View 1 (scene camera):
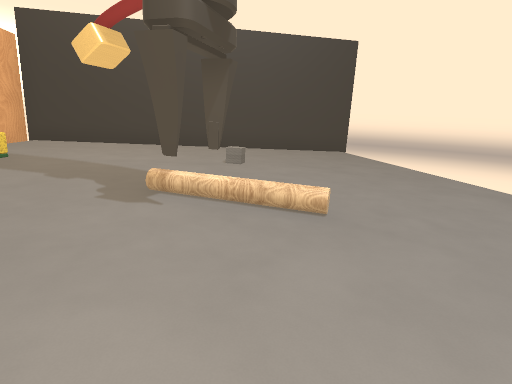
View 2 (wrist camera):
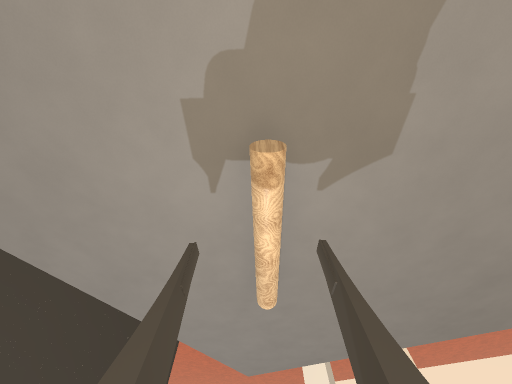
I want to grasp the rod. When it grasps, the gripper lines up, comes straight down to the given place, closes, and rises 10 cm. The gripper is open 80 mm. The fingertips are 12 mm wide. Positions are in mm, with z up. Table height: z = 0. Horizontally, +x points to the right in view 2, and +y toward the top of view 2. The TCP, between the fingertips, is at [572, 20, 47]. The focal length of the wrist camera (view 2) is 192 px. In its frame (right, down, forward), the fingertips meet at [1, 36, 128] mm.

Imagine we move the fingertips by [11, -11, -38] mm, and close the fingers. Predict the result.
It's held firmly, and lifts cleanly.

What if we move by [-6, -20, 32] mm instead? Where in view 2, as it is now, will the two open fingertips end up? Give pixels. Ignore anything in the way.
[180, 313] and [315, 310]

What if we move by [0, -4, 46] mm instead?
[176, 328] and [342, 325]

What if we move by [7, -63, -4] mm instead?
[218, 293] and [311, 291]

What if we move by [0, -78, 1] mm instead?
[212, 307] and [302, 305]
